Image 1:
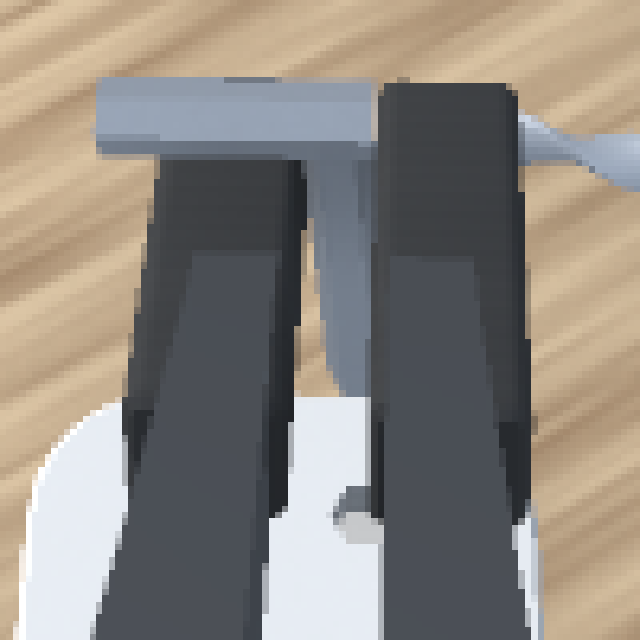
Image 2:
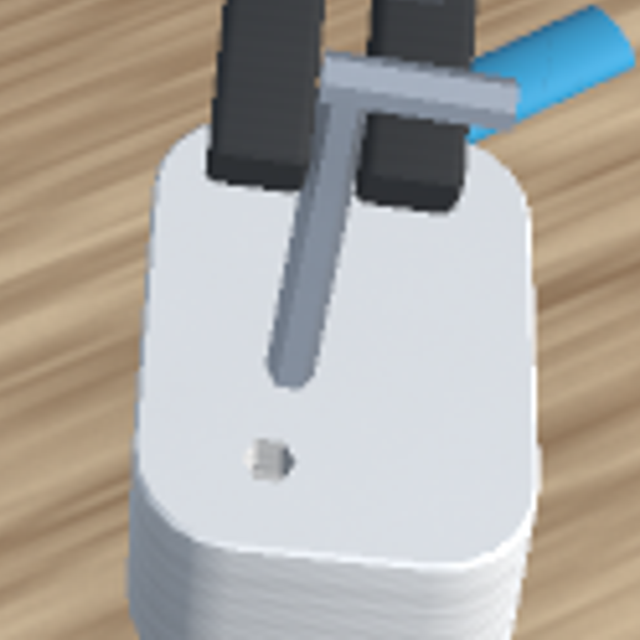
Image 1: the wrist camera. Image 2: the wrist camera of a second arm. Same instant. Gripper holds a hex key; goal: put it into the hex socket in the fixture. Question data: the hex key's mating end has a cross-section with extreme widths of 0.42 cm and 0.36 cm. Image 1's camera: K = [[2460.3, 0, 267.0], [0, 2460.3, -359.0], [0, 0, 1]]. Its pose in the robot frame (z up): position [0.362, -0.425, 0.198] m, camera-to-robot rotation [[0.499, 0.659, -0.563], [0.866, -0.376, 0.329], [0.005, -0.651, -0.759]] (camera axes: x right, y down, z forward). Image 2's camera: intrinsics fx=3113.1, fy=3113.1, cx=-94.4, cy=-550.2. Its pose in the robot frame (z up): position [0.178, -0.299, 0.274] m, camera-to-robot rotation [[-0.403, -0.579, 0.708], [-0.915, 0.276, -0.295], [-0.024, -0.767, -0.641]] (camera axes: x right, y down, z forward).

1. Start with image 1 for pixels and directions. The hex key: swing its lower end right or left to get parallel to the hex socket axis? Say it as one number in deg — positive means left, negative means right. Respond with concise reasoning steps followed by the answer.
Lower end at (359, 370)
30 mm back along its center line: (340, 171)
If it were straight, that would be at (377, 142)
The difference has a component of 33.9 px left
At about 17.9 px/mm, that's 33.9 / 17.9 = 1.9 mm
Its back end leans asin(1.9 / 30) = 4° that way, so its lower end points right
Answer: 4

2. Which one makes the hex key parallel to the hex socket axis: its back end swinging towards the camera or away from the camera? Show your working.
If it were straight, the hex key would be seen about 24° from end-on
It's seen about 21° from end-on
Its back end leans 24 - 21 = 3° towards the camera, so its lower end points away from the camera
Answer: away

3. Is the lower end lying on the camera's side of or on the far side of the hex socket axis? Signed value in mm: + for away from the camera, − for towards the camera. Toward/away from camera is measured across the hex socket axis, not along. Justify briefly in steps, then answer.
Image 1: lower end at (359, 370), hex socket at (364, 515)
Image 2: lower end at (289, 372), hex socket at (268, 460)
Let g be the gap along the axis, d the offset away from image 1's camera, and s the offset to the right in image 1
s ≈ -1.2 mm
In image 1 it looks 8.8 mm out along the axis: 0.36 g + 0.93 d + 0.01 s = 8.8
In image 2 it looks 7.3 mm out along the axis: 0.54 g - 0.84 d + 0.04 s = 7.3
Solving: g = 17.7 mm, d = 2.6 mm
Answer: 2.6

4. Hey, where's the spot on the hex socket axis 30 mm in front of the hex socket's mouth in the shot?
(381, 326)

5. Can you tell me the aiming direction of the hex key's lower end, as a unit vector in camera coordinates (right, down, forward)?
[0.06, 0.60, 0.79]

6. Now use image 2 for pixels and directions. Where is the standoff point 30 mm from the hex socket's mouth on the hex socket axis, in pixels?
(287, 257)

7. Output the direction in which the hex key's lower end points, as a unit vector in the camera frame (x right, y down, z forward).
[-0.05, 0.80, 0.60]

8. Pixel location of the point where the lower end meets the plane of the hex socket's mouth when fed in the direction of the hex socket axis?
(278, 488)

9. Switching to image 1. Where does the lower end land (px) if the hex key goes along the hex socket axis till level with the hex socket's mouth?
(351, 477)

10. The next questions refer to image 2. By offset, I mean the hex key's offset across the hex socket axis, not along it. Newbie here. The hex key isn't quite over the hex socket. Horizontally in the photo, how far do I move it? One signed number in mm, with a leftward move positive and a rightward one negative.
+1.1 mm
